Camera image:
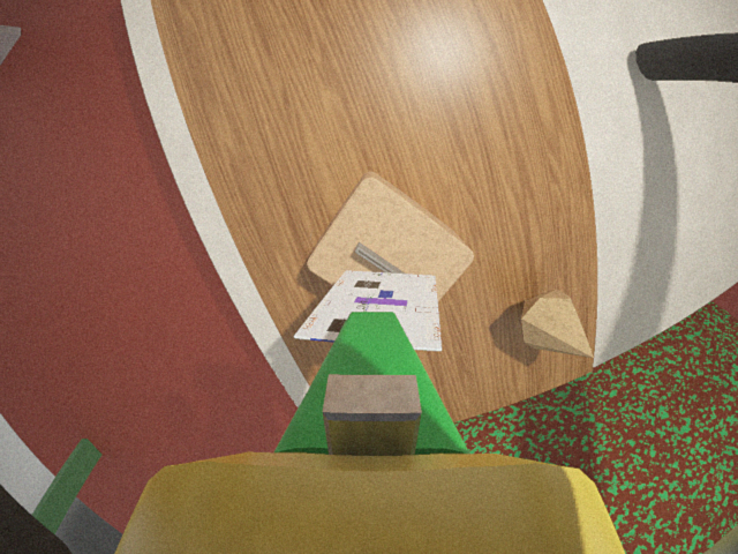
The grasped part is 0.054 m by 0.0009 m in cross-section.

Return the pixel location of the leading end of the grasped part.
(389, 273)
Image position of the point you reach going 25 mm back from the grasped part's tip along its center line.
(385, 287)
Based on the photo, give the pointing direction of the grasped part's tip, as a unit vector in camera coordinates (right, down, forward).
[0.16, -0.30, 0.94]
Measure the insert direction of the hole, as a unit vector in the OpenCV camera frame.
[0.01, -0.39, 0.92]
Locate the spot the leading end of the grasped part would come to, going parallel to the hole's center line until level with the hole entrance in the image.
(388, 260)
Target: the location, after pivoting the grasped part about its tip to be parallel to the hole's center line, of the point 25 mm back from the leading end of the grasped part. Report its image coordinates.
(392, 291)
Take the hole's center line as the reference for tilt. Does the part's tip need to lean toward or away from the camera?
It needs to lean toward the camera.
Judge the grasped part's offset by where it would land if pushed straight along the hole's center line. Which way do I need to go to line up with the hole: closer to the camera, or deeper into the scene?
Deeper into the scene.
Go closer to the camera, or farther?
Farther.
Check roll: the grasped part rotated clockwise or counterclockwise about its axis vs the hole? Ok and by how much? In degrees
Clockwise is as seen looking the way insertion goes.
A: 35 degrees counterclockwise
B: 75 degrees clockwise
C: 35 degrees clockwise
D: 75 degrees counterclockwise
A
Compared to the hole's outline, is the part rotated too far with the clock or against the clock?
against
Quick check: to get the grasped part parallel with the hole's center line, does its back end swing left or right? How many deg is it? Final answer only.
Right, 8 degrees
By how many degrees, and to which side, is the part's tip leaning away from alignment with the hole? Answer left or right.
8 degrees, right
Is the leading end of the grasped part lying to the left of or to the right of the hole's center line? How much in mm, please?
Left, 1.0 mm
